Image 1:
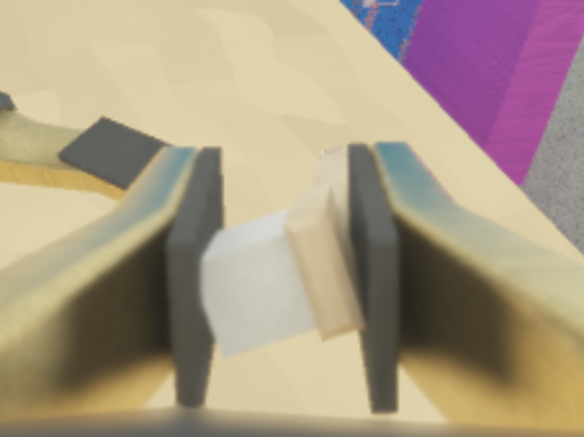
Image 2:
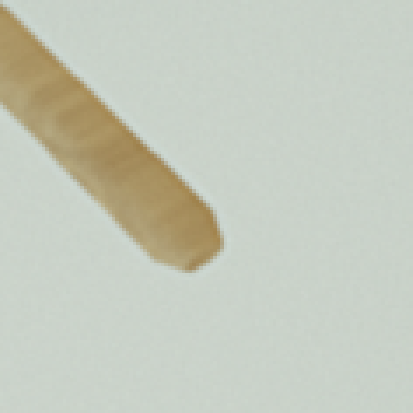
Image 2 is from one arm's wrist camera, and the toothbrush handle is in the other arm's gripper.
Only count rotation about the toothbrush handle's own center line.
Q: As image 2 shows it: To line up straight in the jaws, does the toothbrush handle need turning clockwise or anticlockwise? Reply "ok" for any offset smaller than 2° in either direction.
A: Anticlockwise

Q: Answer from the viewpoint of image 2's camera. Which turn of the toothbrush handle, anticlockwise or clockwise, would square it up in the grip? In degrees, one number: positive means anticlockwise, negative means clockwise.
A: 18

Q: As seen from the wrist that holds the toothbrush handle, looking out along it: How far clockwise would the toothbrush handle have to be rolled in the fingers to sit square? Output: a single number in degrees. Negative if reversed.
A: 18
